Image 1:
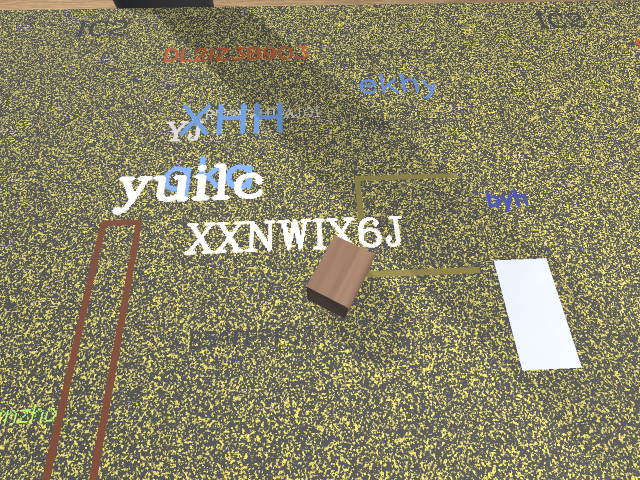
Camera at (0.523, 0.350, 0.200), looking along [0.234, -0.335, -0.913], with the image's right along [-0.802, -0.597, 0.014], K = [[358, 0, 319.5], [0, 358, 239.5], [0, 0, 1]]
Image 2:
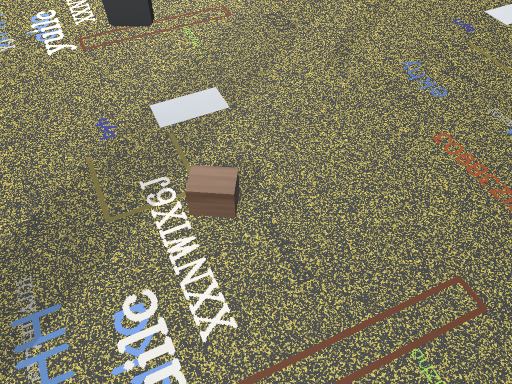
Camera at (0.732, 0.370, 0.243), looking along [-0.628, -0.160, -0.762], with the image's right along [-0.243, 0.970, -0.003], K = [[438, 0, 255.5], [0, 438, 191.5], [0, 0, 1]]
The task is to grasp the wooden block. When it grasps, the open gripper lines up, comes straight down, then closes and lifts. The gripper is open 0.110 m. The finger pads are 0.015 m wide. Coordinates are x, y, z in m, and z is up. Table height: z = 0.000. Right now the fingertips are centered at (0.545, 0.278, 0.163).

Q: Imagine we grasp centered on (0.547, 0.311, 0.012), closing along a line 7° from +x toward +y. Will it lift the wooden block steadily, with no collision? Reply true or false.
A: true
